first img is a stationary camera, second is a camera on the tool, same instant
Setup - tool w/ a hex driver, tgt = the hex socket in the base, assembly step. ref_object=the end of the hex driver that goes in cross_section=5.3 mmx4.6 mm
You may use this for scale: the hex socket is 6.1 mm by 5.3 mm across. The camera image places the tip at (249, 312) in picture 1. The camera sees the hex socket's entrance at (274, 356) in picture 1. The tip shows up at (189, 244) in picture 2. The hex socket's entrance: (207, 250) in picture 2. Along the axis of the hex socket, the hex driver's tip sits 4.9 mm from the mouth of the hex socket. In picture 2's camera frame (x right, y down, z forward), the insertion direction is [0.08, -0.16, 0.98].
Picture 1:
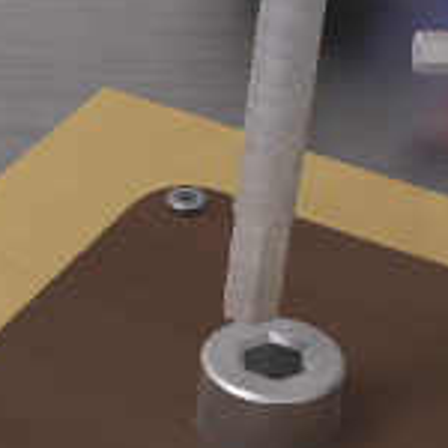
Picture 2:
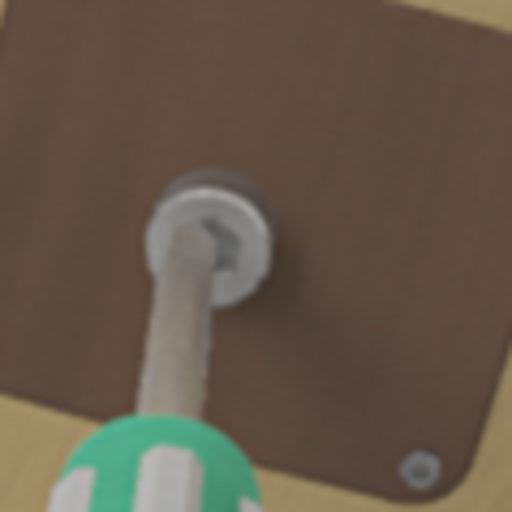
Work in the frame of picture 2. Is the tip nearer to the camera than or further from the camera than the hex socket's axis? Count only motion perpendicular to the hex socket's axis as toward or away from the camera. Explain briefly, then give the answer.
Picture 2: tip at (189, 244), hex socket at (207, 250)
Picture 1: tip at (249, 312), hex socket at (274, 356)
Let g be the gap along the axis, d the offset away from picture 2's camera, and s the offset to the right in picture 2
s ≈ -1.8 mm
In picture 2 it looks 0.0 mm out along the axis: 0.36 g + 0.93 d + 0.01 s = 0.0
In picture 1 it looks 3.5 mm out along the axis: 0.81 g - 0.24 d + 0.53 s = 3.5
Solving: g = 4.9 mm, d = -1.9 mm
Final answer: Nearer
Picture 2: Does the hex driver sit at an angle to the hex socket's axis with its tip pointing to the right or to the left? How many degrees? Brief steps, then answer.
Tip at (189, 244)
50 mm back along its center line: (162, 474)
If it were straight, that would be at (114, 461)
The difference has a component of 49.4 px to the right
At about 12.92 px/mm, that's 49.4 / 12.92 = 3.8 mm
Its rear end leans asin(3.8 / 50) = 4° that way, so its tip points to the left
Final answer: 4 degrees left
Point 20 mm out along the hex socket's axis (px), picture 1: (295, 162)
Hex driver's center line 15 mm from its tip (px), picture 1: (271, 159)
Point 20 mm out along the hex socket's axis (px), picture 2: (183, 324)
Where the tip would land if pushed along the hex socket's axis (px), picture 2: (195, 228)
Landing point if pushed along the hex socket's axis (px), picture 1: (245, 358)
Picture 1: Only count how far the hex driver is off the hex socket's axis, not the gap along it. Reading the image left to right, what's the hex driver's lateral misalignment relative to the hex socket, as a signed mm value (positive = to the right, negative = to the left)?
-2.5 mm
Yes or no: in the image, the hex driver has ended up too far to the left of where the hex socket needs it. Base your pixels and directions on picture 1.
Yes
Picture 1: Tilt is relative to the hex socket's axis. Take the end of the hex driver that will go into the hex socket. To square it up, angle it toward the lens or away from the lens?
Away from the lens
